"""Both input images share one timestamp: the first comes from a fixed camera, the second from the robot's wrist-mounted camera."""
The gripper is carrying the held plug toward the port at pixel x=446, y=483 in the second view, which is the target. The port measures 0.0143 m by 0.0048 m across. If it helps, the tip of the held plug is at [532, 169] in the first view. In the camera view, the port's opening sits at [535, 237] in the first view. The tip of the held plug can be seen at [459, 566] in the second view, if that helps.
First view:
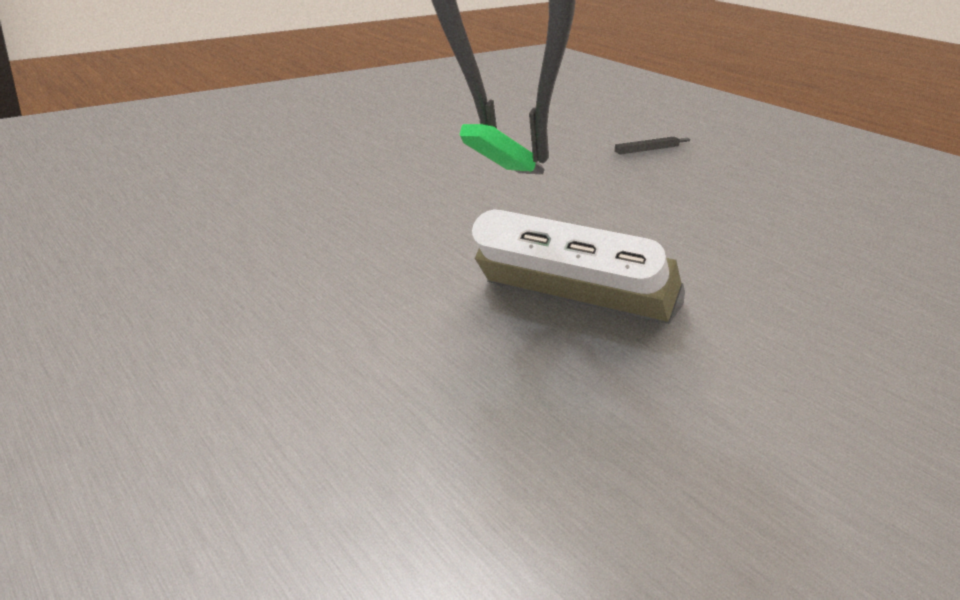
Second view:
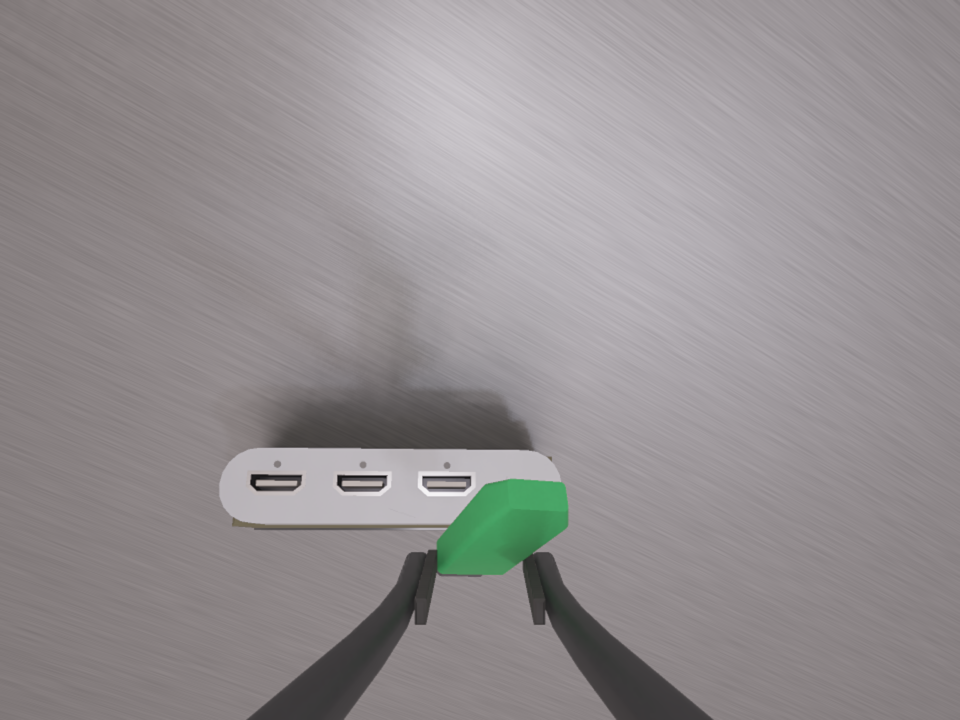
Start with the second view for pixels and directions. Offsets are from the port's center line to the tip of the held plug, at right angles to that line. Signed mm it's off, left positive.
-3.1 mm
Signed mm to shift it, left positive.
3.1 mm
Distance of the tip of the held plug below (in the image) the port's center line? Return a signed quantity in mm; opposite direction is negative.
21.6
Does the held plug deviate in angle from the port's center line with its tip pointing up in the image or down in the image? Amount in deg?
16° down
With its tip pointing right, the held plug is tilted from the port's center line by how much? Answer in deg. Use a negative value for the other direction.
-14
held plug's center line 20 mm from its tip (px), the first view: [508, 154]
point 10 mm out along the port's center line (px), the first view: [529, 226]
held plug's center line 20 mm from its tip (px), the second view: [486, 542]
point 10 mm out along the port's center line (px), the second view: [447, 480]
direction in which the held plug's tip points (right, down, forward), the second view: [-0.30, 0.53, 0.79]
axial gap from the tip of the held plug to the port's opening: 24.9 mm
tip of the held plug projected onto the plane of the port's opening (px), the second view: [456, 563]
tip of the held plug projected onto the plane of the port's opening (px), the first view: [544, 198]
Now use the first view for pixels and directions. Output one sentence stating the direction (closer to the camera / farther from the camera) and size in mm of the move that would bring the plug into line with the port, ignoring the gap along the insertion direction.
Move it 18.3 mm closer to the camera.
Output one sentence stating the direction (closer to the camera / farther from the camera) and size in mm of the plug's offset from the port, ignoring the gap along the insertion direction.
The plug is 18.3 mm farther from the camera.
